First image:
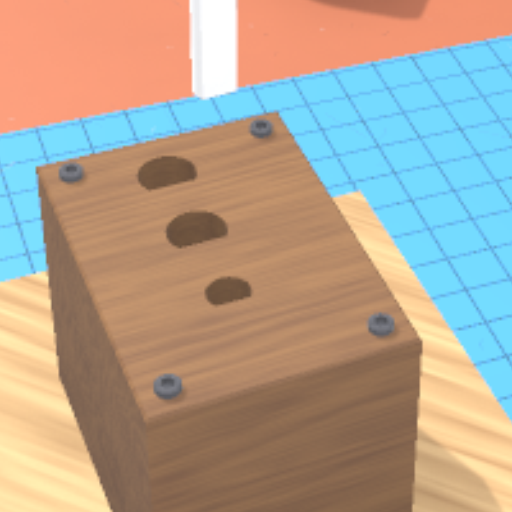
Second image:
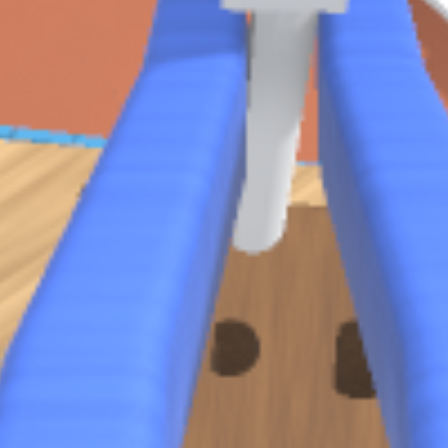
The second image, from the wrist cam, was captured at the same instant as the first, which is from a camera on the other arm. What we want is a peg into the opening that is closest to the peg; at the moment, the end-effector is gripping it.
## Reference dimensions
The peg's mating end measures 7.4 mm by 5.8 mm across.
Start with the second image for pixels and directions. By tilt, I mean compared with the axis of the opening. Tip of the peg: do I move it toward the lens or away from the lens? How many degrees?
Toward the lens, 2.4°
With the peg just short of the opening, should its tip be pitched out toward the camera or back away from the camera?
Out toward the camera
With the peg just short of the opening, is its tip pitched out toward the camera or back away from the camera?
Back away from the camera
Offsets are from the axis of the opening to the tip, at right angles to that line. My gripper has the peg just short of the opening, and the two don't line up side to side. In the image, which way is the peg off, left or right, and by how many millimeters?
Right, 4 mm
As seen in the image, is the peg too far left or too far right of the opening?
Too far right
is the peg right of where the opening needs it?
yes
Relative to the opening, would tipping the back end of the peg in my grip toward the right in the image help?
No
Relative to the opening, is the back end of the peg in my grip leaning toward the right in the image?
Yes
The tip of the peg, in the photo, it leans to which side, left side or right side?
left
